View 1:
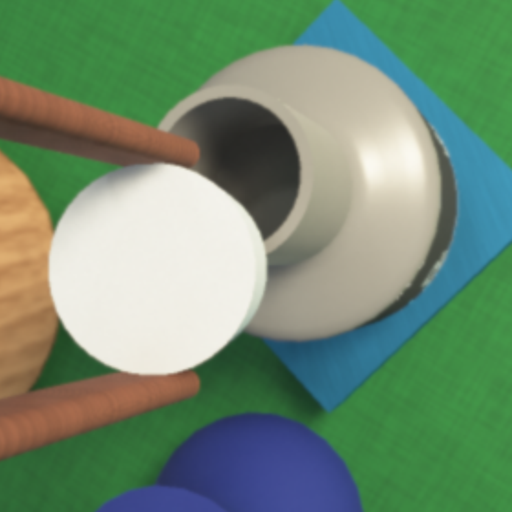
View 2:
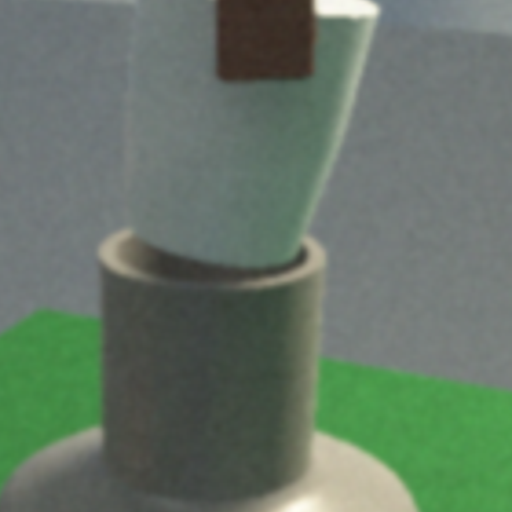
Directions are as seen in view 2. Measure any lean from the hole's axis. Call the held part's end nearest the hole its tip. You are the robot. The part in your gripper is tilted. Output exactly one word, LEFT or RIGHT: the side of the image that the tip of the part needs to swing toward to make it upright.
RIGHT
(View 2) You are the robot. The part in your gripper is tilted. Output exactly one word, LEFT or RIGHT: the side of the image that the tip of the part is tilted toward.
LEFT
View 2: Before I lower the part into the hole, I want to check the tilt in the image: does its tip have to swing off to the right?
Yes
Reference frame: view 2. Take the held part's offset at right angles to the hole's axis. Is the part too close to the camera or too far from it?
Too close
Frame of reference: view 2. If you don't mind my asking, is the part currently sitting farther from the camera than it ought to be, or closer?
closer
